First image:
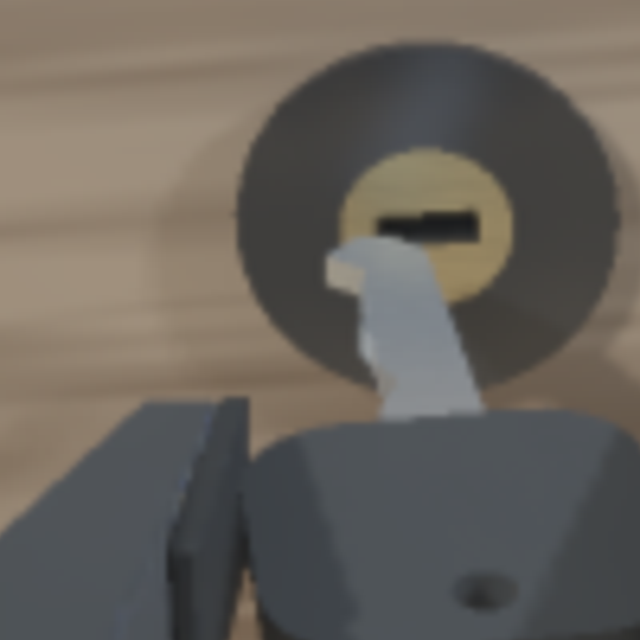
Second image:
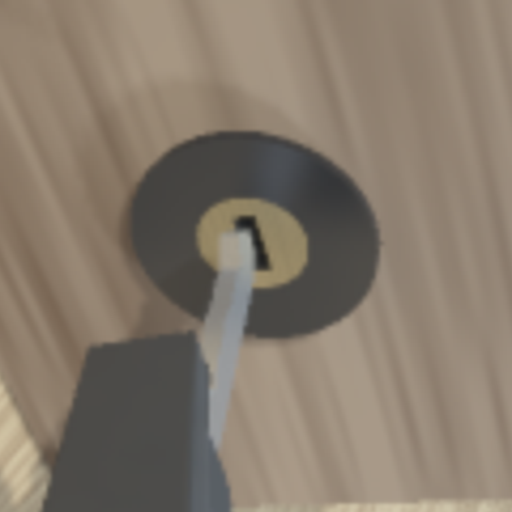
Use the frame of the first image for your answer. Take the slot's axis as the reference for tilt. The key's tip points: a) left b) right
a
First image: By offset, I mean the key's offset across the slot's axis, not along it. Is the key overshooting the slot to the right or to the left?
left
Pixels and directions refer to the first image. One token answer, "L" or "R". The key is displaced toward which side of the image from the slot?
L
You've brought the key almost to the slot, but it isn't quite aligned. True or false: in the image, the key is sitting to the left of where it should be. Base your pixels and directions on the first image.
True
